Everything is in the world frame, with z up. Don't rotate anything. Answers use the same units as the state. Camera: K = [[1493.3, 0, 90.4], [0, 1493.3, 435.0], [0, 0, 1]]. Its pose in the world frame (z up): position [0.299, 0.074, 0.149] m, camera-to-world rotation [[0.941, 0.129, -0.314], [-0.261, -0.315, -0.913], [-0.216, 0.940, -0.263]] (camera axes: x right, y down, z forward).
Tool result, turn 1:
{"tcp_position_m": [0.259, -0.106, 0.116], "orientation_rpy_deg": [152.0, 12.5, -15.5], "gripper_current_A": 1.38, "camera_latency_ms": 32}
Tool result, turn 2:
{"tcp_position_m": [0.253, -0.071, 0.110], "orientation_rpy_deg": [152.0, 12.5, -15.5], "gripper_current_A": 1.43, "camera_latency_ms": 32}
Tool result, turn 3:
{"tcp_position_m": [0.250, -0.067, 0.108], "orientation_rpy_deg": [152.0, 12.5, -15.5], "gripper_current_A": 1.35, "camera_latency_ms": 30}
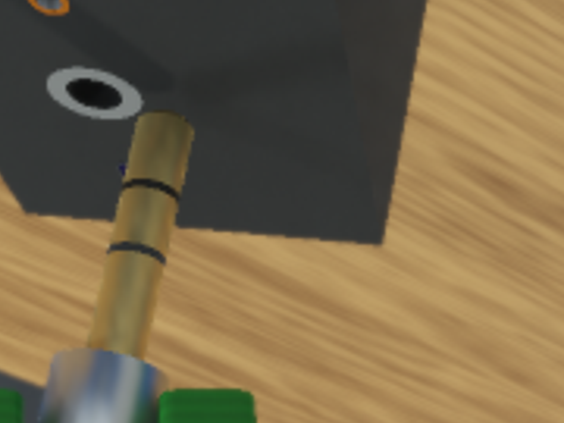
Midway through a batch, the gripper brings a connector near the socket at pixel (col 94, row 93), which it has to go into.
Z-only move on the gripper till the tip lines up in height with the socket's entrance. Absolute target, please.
[0.250, -0.067, 0.105]
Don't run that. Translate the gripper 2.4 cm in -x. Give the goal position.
[0.226, -0.067, 0.108]
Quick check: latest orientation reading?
[152.0, 12.5, -15.5]
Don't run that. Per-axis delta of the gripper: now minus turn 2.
[-0.003, 0.004, -0.002]
